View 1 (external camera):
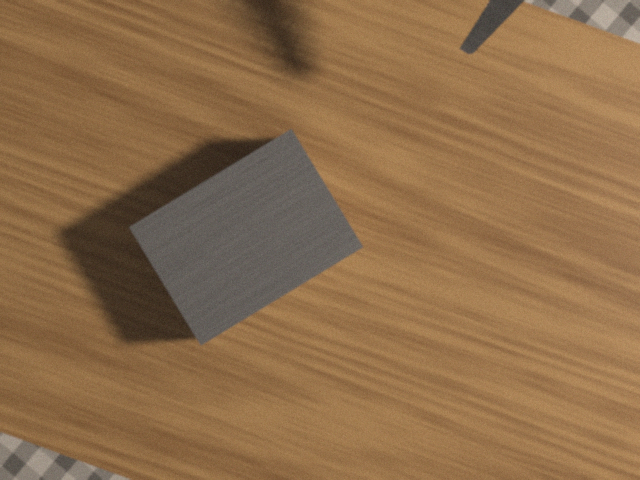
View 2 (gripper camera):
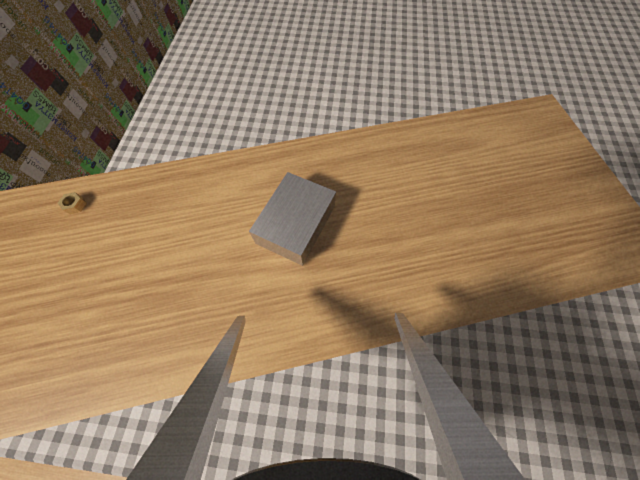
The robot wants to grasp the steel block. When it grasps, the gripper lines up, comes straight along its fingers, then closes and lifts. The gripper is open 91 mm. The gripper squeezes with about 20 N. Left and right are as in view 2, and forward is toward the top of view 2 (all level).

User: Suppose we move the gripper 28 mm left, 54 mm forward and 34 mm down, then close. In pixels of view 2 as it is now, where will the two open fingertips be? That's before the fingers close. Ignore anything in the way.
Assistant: [228, 254] and [342, 252]

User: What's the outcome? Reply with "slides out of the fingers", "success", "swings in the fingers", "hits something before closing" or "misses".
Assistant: slides out of the fingers

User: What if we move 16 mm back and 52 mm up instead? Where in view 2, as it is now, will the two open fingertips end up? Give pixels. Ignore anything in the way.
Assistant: [211, 338] and [428, 334]
